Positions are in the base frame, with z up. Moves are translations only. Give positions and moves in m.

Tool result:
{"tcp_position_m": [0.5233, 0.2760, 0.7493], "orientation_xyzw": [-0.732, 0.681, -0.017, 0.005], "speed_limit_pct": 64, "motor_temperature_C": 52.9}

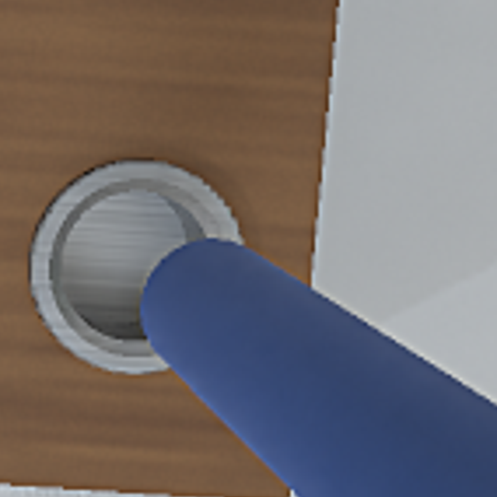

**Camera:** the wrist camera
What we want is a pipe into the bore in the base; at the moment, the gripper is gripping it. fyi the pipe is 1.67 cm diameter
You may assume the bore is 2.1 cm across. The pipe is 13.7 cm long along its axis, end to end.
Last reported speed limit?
64%
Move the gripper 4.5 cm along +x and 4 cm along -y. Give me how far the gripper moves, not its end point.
[0.0450, -0.0400, 0.0000]
